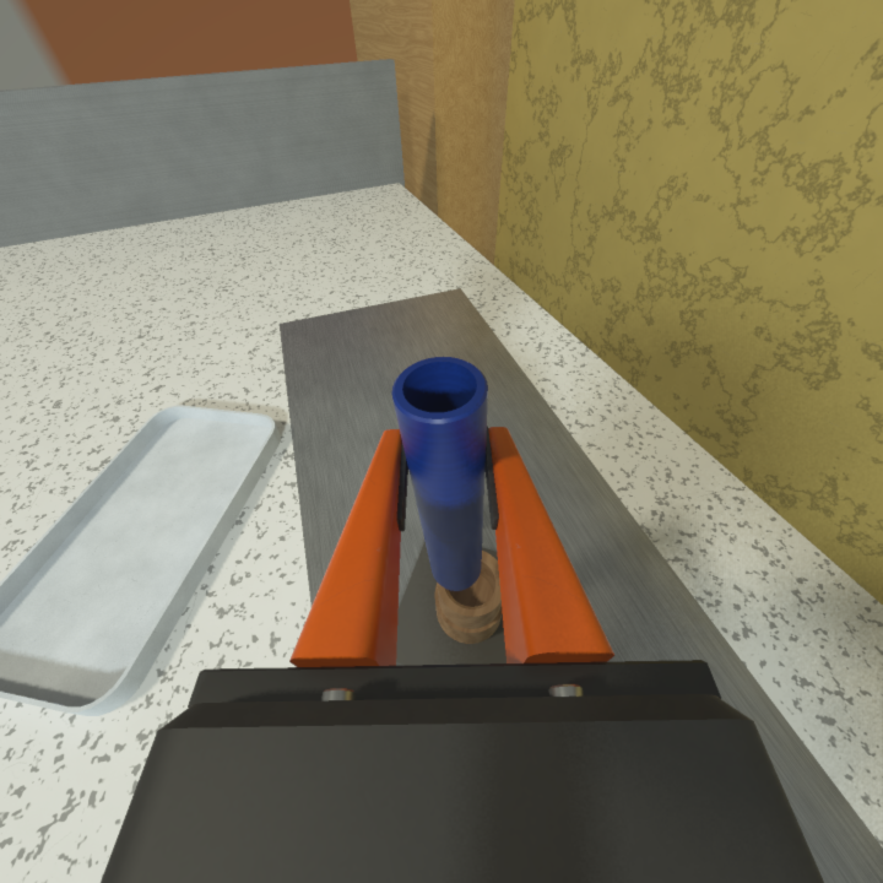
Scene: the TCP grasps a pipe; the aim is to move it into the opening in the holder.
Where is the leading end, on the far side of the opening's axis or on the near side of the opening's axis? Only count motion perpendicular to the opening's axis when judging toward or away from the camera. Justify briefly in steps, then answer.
Leading end at (456, 565), opening at (471, 580)
Gap along the axis ≈ 44.1 mm
Pushed straight in, it lands at (455, 600)
Its miss has a component of 21.0 px to the near side
Scale that way ≈ 1.9 px/mm
Offset = 21.0 / 1.9 = 11.1 mm
Answer: Near side
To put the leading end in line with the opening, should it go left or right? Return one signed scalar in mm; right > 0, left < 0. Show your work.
Leading end at (456, 565), opening at (471, 580)
Gap along the axis ≈ 44.1 mm
Pushed straight in, it lands at (455, 600)
Its miss has a component of 14.3 px left
Scale that way ≈ 1.89 px/mm
Offset = 14.3 / 1.89 = 7.6 mm
Answer: 7.6
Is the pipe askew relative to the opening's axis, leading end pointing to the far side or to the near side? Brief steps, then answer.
If it were straight, the pipe would be seen about 23° from end-on
It's seen about 21° from end-on
Its tail end leans 23 - 21 = 2° to the near side, so its leading end points to the far side
Answer: Far side
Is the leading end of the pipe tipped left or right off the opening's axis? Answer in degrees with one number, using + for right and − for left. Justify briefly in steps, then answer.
Leading end at (456, 565)
50 mm back along its center line: (450, 508)
If it were straight, that would be at (456, 504)
The difference has a component of 5.6 px left
At about 2.97 px/mm, that's 5.6 / 2.97 = 1.9 mm
Its tail end leans asin(1.9 / 50) = 2° that way, so its leading end points right
Answer: 2
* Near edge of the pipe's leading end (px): (454, 590)
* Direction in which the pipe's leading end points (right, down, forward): [0.07, 0.63, 0.77]
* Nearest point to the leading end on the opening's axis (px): (474, 543)
